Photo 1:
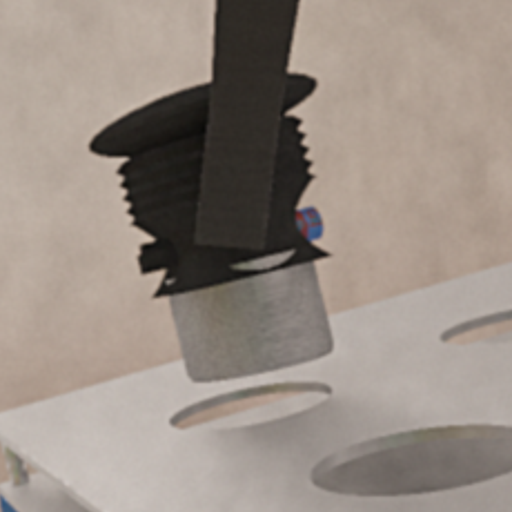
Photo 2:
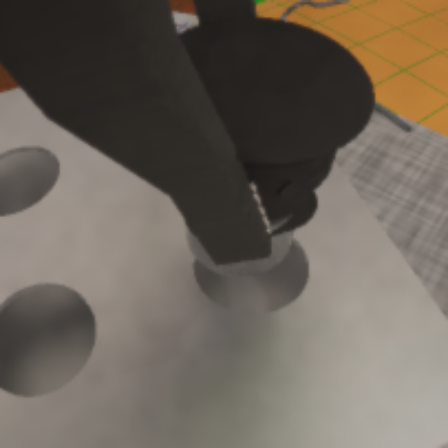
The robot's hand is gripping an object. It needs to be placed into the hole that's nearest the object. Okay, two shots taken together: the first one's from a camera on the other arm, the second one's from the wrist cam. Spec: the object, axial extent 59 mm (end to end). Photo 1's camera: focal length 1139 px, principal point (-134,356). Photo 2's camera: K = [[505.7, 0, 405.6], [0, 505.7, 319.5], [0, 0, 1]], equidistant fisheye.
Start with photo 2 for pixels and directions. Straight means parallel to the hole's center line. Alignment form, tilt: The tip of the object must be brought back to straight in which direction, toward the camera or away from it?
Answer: The tip must be brought back 6° toward the camera.
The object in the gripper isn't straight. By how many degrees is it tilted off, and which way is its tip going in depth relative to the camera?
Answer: 6°, tip away from the camera
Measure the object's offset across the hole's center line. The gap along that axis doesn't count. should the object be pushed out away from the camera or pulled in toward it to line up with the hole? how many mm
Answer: pulled in toward the camera, 3.6 mm
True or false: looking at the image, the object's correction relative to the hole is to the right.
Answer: True
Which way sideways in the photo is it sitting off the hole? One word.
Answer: left
